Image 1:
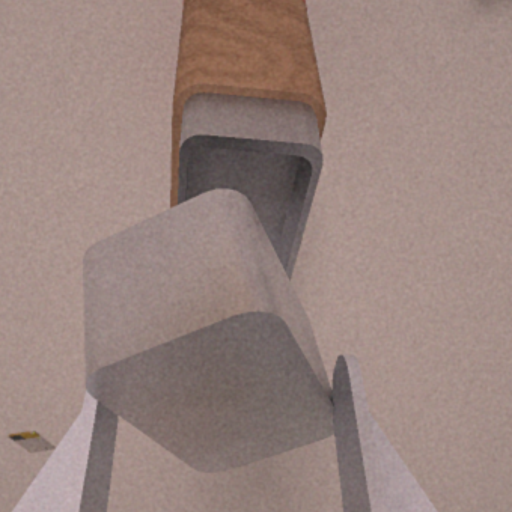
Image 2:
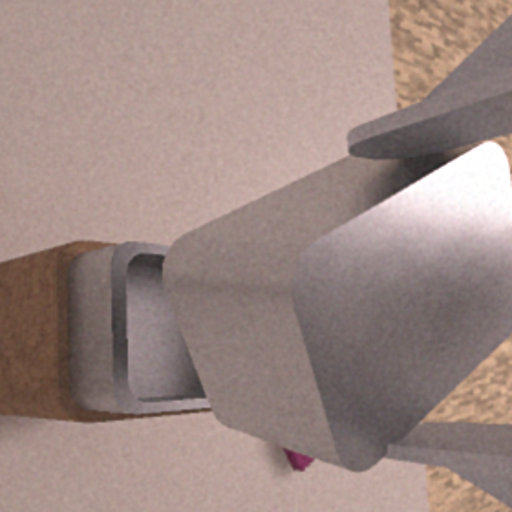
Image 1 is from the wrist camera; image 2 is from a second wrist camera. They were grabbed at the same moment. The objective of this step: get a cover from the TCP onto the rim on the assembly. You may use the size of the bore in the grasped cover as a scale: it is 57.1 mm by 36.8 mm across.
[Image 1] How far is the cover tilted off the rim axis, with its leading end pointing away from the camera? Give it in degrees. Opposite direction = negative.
-1.1
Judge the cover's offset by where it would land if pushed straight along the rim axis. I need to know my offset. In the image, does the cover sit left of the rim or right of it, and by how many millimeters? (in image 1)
Left of it, 8 mm
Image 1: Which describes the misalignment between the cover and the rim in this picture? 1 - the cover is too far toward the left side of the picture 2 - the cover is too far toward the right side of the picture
1
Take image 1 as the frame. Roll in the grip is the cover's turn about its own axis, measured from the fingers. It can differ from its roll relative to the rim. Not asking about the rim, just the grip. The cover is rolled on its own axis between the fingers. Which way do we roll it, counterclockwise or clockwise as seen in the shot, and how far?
Clockwise, 22.8°
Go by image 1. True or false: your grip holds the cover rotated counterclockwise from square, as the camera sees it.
True
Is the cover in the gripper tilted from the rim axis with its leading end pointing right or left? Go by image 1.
left
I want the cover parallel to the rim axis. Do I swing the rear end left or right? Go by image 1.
left
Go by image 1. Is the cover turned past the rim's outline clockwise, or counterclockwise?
counterclockwise
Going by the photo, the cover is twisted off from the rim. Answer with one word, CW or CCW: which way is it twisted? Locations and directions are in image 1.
CCW
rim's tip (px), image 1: [240, 229]
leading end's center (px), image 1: [209, 297]
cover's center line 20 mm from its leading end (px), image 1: [222, 364]
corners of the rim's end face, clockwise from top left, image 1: [180, 132], [328, 145], [285, 299], [174, 292]
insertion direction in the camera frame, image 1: [0.00, -0.81, 0.59]
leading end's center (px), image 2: [303, 282]
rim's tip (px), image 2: [225, 328]
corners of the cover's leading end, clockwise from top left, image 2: [148, 250], [372, 143], [407, 304], [223, 442]
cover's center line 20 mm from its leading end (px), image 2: [379, 291]
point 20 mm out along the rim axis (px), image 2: [285, 324]
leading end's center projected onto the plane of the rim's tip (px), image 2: [224, 293]
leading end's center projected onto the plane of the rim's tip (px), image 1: [211, 226]
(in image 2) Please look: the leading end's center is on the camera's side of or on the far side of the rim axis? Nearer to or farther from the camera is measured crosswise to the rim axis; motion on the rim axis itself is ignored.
far side
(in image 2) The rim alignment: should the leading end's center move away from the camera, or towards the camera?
towards
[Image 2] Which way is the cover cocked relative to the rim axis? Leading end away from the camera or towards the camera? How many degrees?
1.3° away
